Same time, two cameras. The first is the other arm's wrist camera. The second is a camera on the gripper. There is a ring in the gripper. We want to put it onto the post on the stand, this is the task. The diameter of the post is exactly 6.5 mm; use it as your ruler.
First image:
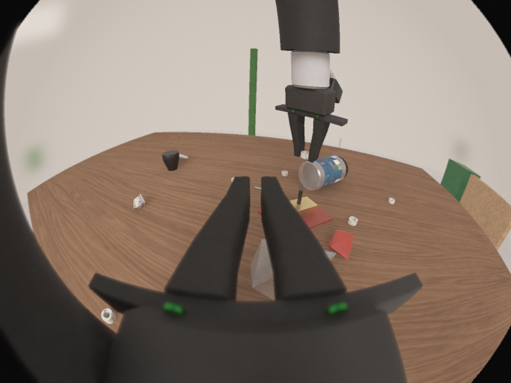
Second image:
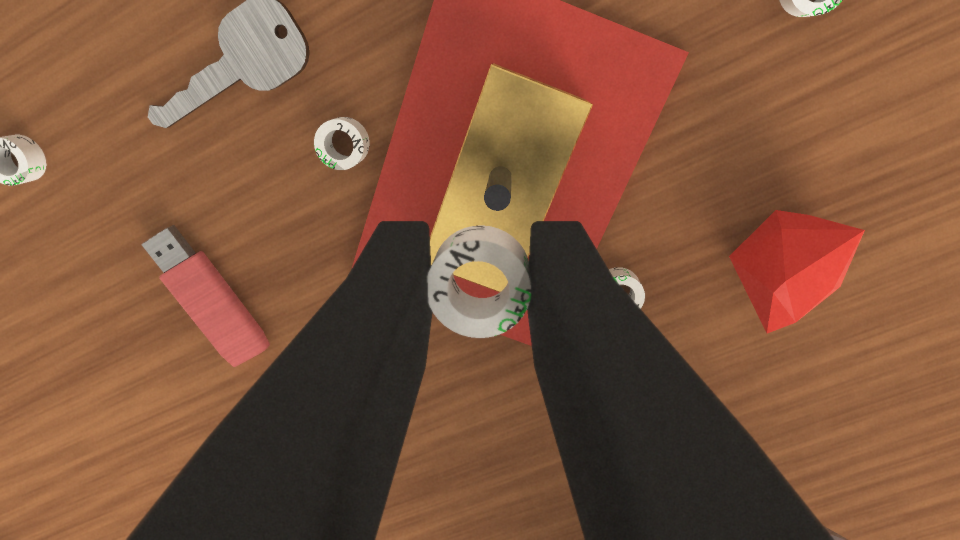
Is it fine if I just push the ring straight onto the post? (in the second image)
Yes. It's lined up and straight, so slide it straight on.
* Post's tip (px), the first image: (301, 190)
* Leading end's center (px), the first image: (305, 157)
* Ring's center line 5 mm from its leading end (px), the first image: (306, 154)
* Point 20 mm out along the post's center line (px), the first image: (303, 178)
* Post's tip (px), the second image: (497, 197)
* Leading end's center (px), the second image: (481, 271)
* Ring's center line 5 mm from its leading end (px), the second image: (479, 283)
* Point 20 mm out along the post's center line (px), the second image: (493, 219)
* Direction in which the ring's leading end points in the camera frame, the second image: [0.07, -0.35, 0.93]
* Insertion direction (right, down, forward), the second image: [0.07, -0.35, 0.94]
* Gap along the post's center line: 52 mm
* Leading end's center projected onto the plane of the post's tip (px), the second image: (495, 196)
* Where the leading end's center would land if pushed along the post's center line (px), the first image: (300, 190)
